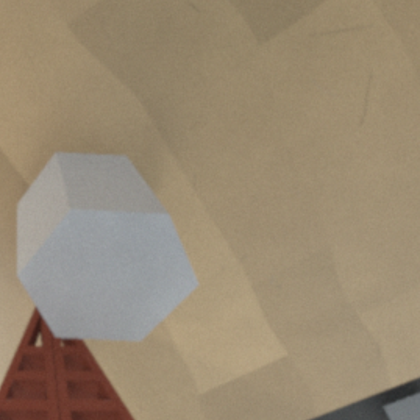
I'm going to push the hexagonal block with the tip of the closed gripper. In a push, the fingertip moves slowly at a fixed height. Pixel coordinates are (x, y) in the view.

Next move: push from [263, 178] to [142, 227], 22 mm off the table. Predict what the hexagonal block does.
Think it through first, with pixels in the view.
In the view, it goes mostly left.
The center of mass is at [94, 238]. Projected to the push's height, it's at [96, 245].
The push's line passes through the center of mass.
Pushing left, through the center of mass, slides it with almost no turn.
Answer: It slides along with almost no turn.
